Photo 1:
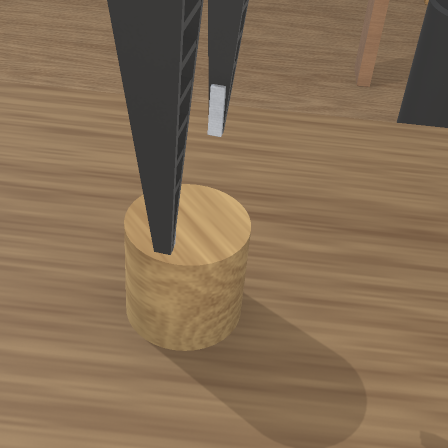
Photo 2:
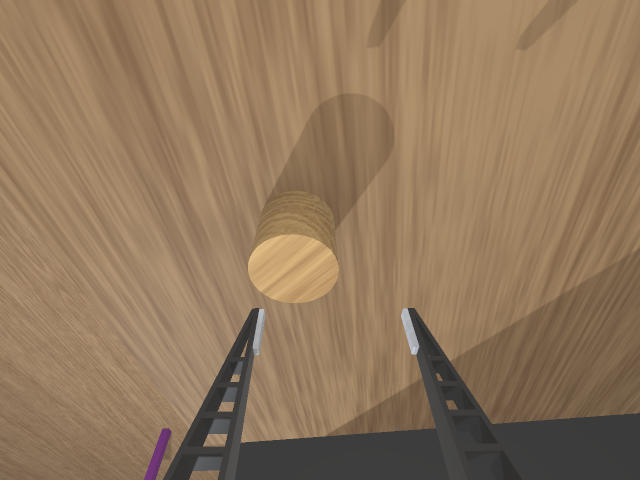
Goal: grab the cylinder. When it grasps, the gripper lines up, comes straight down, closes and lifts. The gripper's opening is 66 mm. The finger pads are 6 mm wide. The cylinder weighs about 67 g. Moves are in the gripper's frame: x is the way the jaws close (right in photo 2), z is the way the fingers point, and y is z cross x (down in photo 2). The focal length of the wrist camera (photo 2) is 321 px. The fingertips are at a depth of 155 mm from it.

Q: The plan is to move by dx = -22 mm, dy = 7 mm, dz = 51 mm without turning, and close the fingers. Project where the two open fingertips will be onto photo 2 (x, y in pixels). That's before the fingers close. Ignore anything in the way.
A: (240, 256) and (346, 256)

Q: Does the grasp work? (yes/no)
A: yes
